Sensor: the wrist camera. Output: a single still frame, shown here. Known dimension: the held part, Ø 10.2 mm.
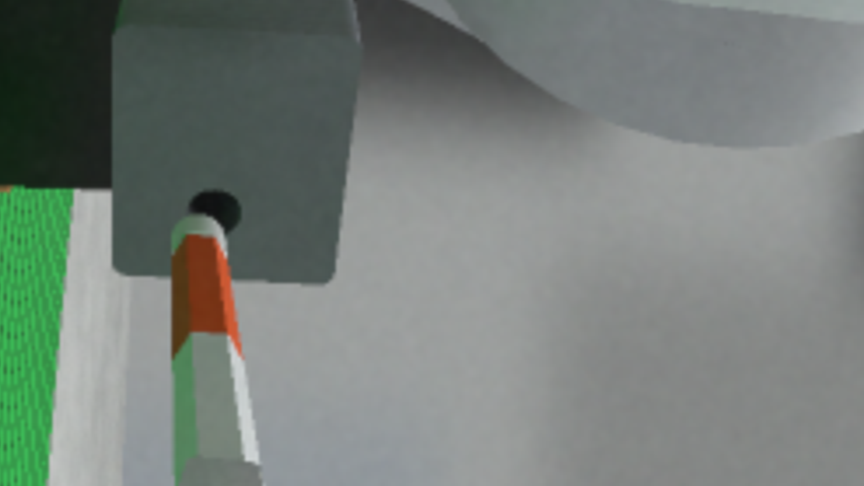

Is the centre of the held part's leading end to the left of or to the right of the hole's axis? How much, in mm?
3.0 mm left

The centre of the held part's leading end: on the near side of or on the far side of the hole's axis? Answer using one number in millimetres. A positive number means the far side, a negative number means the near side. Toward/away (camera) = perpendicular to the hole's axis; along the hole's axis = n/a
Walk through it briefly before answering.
Leading end at (197, 238), hole at (214, 213)
Gap along the axis ≈ 29.0 mm
Pushed straight in, it lands at (203, 163)
Its miss has a component of 48.8 px to the near side
Scale that way ≈ 4.0 px/mm
Offset = 48.8 / 4.0 = 12.2 mm
Final answer: -12.2

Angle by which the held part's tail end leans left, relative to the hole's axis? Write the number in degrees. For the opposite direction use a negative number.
-3

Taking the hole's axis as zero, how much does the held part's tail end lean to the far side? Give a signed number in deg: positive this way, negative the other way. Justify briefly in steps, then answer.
If it were straight, the held part would be seen about 33° from end-on
It's seen about 16° from end-on
Its tail end leans 33 - 16 = 17° to the near side, so its leading end points to the far side
Final answer: -17

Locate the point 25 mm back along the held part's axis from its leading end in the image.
(200, 277)

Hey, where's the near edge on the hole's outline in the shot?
(215, 189)

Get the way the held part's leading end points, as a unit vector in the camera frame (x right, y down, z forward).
[-0.11, -0.43, 0.90]

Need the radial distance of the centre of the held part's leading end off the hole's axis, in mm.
12.6

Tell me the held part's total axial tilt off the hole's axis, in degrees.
18
